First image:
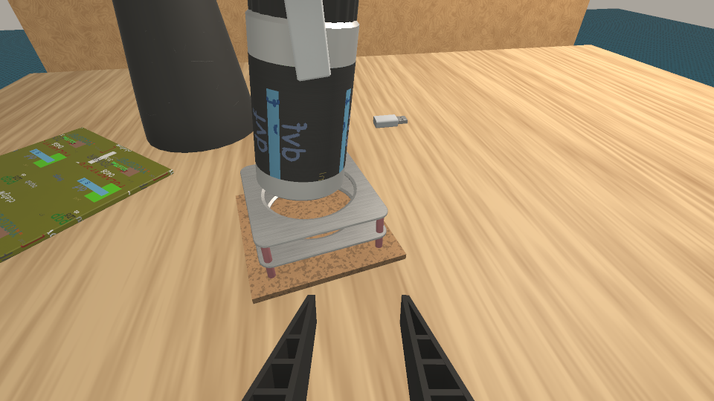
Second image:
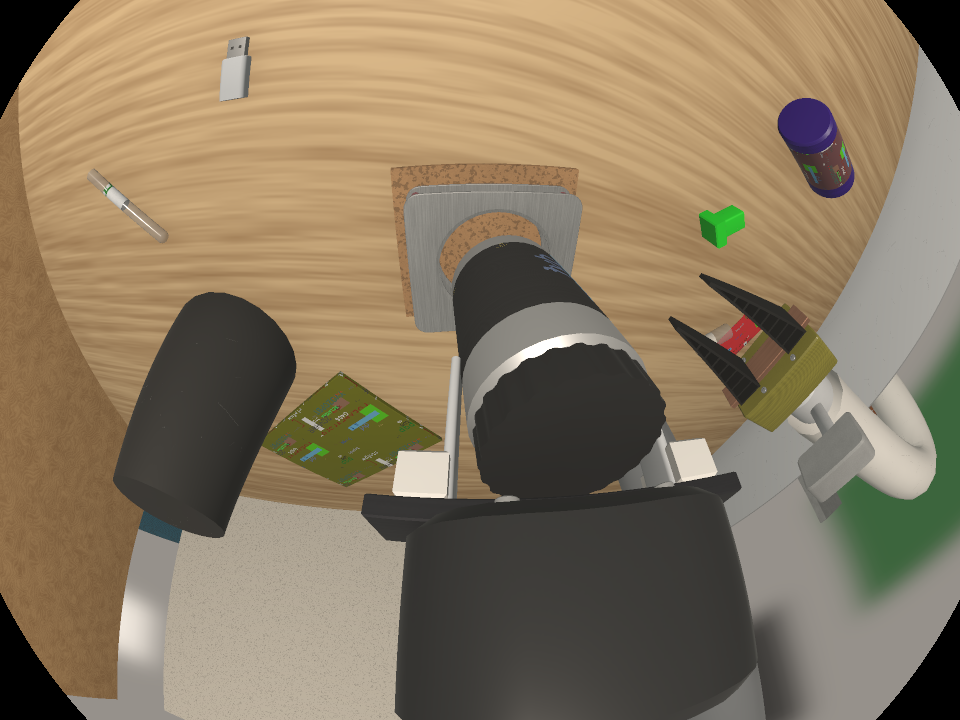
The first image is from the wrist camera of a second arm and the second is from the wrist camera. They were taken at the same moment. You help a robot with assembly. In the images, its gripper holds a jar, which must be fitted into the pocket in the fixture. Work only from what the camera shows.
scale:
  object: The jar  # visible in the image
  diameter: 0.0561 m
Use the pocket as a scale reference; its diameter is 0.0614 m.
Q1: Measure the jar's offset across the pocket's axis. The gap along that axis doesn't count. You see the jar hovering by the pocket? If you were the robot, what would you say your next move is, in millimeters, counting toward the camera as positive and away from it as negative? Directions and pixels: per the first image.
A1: -4.0 mm

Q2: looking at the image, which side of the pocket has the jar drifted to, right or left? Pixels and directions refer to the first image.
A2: left

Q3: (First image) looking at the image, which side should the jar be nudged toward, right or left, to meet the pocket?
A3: right

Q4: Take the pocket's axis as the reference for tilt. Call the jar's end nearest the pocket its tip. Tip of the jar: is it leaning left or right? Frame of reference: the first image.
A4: Left.

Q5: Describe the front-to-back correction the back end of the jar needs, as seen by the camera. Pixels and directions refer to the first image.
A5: Leaning toward the camera

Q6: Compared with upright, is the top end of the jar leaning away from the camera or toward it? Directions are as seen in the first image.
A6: away

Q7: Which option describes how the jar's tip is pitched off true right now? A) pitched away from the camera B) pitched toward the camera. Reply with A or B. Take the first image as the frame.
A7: B
